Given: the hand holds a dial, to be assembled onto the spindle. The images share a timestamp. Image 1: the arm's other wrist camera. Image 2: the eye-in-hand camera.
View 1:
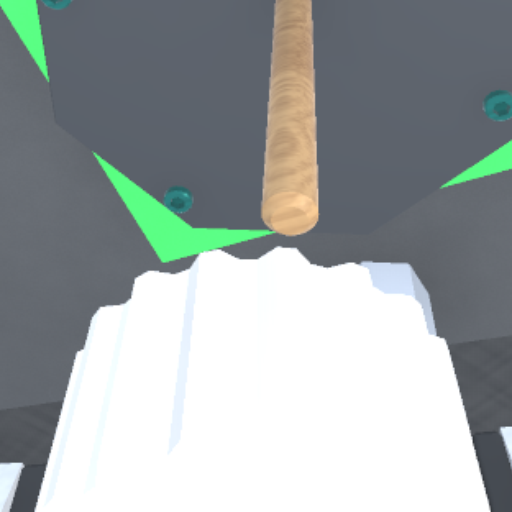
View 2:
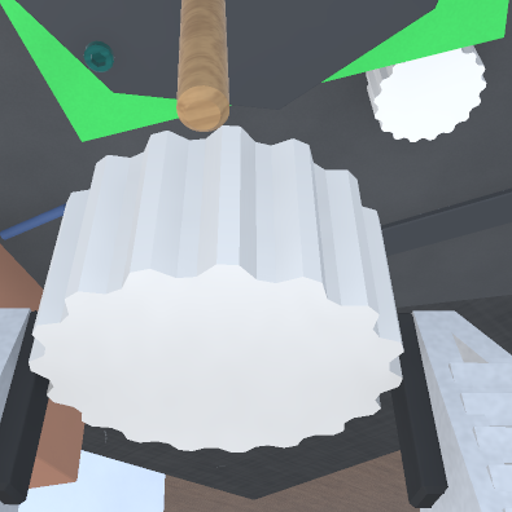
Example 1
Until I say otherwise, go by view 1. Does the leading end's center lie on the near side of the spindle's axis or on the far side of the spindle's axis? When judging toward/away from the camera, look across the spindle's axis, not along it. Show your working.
View 1: leading end at x=262, y=386, spindle at x=289, y=220
View 2: leading end at x=222, y=257, spindle at x=203, y=115
Let g be the gap along the axis, d the offset away from view 1's camera, and s the offset to the right in view 1
s ≈ -2.4 mm
In view 1 it looks 15.2 mm out along the axis: 0.68 g + 0.73 d + 0.01 s = 15.2
In view 2 it looks 15.3 mm out along the axis: 0.58 g - 0.81 d - 0.08 s = 15.3
Solving: g = 24.0 mm, d = -1.5 mm
Answer: Near side
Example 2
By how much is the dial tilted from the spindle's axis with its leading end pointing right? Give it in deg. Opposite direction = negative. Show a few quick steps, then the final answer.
Leading end at x=262, y=386
10 mm back along its center line: x=262, y=496
If it were straight, that would be at x=257, y=497
The difference has a component of 5.3 px right
At about 12.13 px/mm, that's 5.3 / 12.13 = 0.4 mm
Its back end leans asin(0.4 / 10) = 2° that way, so its leading end points left
Answer: -2
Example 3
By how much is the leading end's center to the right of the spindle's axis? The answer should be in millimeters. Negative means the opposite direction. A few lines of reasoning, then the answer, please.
Leading end at x=262, y=386, spindle at x=289, y=220
Gap along the axis ≈ 23.9 mm
Pushed straight on, it lands at x=271, y=210
Its miss has a component of 19.0 px left
Scale that way ≈ 8.04 px/mm
Offset = 19.0 / 8.04 = 2.4 mm
Answer: -2.4
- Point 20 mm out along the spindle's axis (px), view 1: x=287, y=362
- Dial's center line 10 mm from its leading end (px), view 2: x=219, y=330
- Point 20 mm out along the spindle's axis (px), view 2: x=202, y=221
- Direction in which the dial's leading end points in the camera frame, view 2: [0.01, -0.81, 0.58]
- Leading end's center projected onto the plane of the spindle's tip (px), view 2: x=219, y=127
